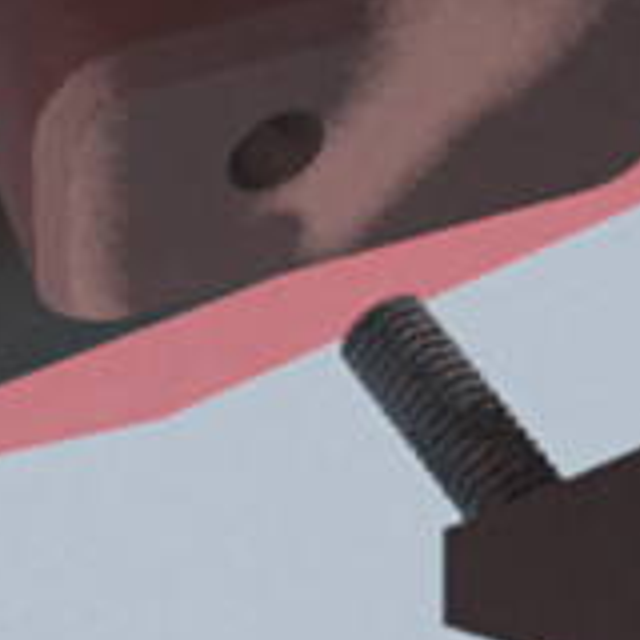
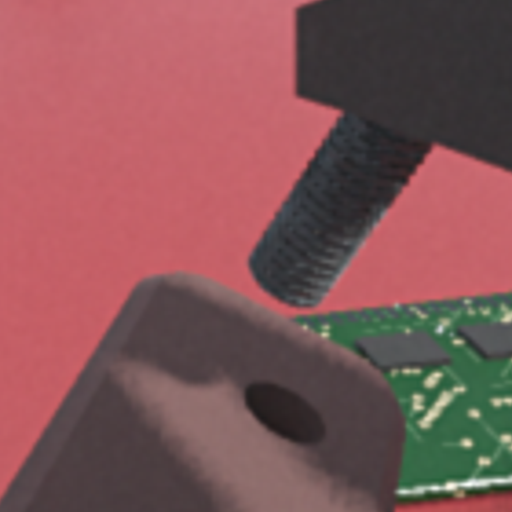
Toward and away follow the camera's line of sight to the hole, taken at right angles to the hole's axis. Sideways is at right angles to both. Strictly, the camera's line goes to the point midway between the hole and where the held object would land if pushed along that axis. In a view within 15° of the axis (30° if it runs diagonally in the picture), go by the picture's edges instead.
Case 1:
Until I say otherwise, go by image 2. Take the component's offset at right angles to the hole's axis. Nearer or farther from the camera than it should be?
nearer
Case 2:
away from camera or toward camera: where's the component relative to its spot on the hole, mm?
toward camera, 3.4 mm
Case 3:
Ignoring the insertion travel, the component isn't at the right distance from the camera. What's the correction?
Move it farther from the camera.
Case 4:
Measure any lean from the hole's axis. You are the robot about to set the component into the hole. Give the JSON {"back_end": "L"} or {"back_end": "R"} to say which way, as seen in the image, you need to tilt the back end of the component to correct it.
{"back_end": "L"}
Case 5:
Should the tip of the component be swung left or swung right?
It should be swung right.
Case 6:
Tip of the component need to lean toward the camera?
Yes
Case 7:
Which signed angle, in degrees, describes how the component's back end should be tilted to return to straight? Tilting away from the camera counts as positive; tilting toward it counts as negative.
+7°
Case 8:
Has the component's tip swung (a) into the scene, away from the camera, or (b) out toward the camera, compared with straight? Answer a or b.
a
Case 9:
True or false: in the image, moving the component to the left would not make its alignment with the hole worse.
False
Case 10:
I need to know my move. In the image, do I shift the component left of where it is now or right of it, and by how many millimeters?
Right of it, 4.4 mm
